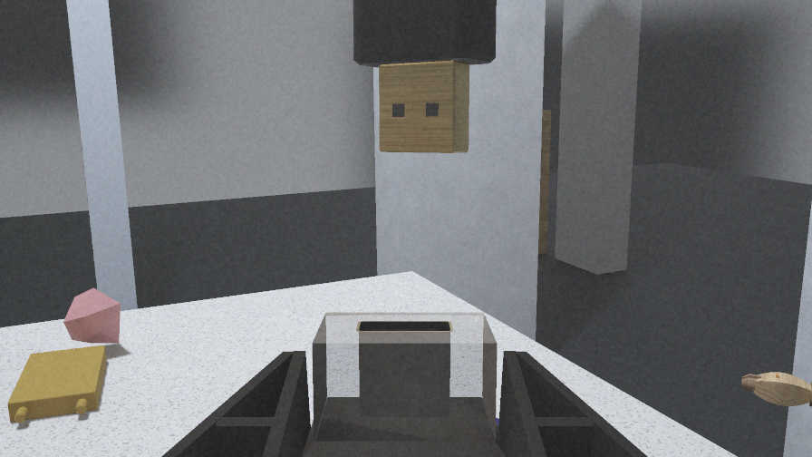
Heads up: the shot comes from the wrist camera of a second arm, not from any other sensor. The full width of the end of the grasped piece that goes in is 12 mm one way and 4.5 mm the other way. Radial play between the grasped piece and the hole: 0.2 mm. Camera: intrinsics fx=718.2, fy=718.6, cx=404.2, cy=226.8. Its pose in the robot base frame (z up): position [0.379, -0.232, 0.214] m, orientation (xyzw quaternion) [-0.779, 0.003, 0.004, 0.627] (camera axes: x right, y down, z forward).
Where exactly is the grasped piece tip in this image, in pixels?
[423, 152]
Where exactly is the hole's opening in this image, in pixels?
[404, 326]
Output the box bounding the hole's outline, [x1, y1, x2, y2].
[358, 321, 450, 331]
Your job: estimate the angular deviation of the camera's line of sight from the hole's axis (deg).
75°
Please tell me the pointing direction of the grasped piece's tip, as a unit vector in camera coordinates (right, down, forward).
[0.00, 0.99, 0.13]
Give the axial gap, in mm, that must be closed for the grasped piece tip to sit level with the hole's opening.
23.7 mm
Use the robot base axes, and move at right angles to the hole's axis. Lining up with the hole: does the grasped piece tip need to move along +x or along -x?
-x
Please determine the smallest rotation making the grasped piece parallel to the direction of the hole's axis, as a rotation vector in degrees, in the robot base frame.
[0, 0, 0]
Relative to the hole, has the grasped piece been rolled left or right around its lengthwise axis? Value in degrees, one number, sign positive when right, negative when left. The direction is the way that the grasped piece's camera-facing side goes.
-32
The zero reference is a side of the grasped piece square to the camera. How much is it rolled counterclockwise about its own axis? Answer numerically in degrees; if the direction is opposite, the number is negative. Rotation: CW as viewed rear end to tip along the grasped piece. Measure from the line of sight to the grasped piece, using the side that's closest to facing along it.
-30
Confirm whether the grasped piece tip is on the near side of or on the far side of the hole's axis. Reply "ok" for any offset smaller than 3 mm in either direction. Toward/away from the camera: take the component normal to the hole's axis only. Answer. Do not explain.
Far side
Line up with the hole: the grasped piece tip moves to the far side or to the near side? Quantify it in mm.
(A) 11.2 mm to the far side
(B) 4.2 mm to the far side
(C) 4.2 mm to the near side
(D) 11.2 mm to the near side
C
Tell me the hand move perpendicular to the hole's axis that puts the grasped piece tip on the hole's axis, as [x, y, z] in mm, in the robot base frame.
[-2.6, -4.1, 0.4]
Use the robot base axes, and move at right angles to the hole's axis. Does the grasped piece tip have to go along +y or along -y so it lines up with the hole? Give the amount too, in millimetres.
-y, 4.1 mm
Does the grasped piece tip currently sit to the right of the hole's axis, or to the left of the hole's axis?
Right
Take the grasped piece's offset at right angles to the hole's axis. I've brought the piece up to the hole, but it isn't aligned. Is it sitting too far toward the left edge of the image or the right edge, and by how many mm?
The right edge, 2.5 mm
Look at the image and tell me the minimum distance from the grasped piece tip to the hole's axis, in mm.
4.9 mm
